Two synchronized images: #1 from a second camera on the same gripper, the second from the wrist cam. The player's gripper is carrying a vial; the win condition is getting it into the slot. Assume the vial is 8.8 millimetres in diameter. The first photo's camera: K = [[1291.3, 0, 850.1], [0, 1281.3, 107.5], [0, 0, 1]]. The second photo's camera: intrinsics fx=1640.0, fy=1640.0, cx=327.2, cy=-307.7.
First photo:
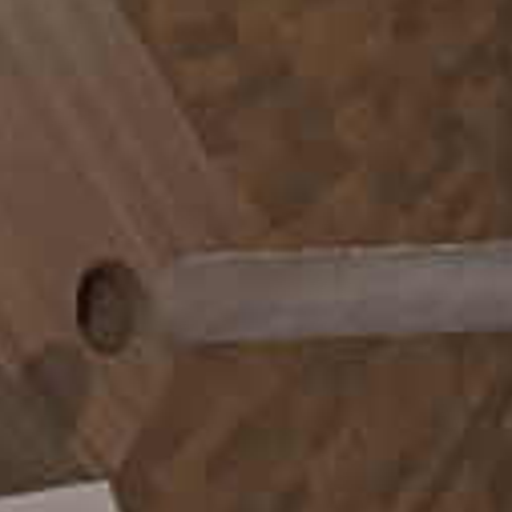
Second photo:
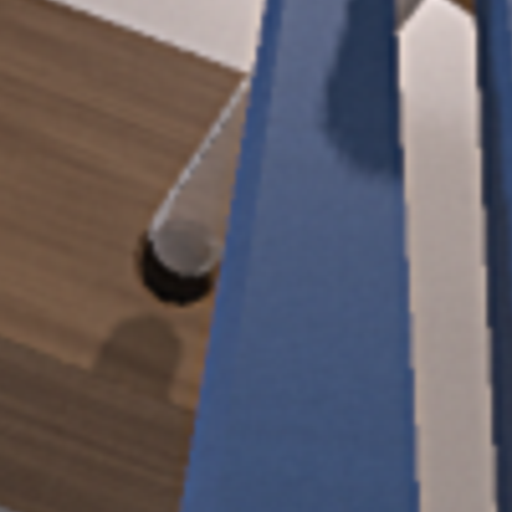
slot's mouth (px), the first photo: (113, 309)
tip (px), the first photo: (179, 299)
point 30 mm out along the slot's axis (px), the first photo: (387, 258)
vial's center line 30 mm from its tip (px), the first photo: (464, 287)
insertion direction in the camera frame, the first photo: [-0.98, 0.19, 0.08]
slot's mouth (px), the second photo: (180, 263)
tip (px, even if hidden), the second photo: (186, 238)
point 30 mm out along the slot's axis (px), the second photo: (224, 137)
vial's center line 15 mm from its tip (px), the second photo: (221, 189)
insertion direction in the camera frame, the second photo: [-0.21, 0.68, 0.70]
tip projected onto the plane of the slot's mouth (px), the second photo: (176, 267)
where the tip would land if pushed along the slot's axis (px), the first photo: (109, 312)
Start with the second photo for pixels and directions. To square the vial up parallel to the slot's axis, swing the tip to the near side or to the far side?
near side
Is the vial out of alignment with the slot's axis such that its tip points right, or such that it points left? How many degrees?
left, 7°
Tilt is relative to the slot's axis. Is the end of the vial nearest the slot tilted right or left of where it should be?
left
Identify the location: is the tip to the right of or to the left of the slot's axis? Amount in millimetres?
left, 0.3 mm
